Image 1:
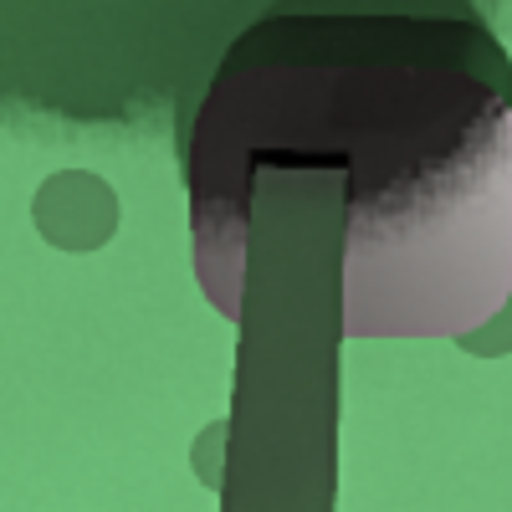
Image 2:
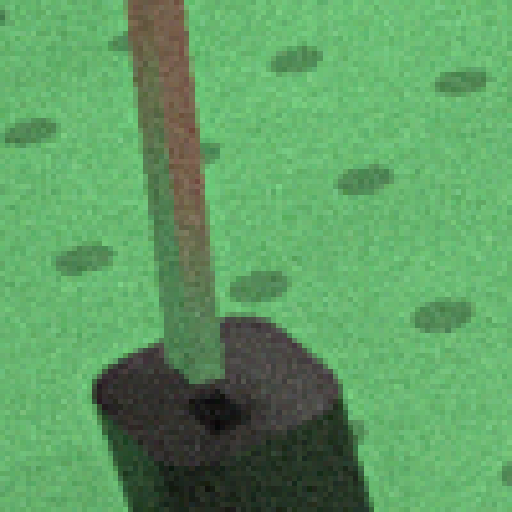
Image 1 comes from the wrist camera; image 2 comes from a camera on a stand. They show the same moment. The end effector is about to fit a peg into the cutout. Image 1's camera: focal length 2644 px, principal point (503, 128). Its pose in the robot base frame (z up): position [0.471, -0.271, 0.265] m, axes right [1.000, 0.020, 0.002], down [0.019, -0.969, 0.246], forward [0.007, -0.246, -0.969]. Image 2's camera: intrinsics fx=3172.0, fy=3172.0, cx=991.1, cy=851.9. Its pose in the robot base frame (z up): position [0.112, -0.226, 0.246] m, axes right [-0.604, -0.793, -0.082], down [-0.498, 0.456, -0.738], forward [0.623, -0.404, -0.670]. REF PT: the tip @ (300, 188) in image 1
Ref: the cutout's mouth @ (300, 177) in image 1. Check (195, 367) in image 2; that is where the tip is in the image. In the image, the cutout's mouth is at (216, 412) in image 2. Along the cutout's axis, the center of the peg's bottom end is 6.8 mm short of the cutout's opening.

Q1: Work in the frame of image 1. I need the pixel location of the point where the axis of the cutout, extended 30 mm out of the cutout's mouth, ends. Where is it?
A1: (274, 271)

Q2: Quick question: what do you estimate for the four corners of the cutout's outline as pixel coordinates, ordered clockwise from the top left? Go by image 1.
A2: (249, 148), (350, 150), (350, 205), (249, 203)

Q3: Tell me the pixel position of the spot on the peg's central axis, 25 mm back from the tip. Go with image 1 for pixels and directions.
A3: (291, 320)

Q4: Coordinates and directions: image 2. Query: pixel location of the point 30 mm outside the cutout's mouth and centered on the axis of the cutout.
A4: (155, 207)

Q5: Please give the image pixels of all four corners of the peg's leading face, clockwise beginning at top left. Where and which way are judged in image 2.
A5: (166, 359), (197, 352), (224, 376), (193, 384)

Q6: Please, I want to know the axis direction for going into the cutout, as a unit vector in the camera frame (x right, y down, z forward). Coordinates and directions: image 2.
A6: [0.08, 0.74, 0.67]

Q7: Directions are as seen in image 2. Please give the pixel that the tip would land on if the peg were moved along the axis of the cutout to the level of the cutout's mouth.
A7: (208, 412)

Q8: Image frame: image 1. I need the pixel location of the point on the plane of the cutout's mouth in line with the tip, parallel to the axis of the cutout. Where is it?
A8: (306, 169)

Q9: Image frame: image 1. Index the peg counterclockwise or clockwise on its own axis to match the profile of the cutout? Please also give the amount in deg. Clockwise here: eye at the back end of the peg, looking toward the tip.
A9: 1° counterclockwise

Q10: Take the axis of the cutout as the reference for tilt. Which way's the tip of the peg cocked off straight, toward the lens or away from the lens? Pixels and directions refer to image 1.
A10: Toward

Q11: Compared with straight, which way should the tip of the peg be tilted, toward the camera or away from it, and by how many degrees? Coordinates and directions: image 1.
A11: Away from the camera, 10°
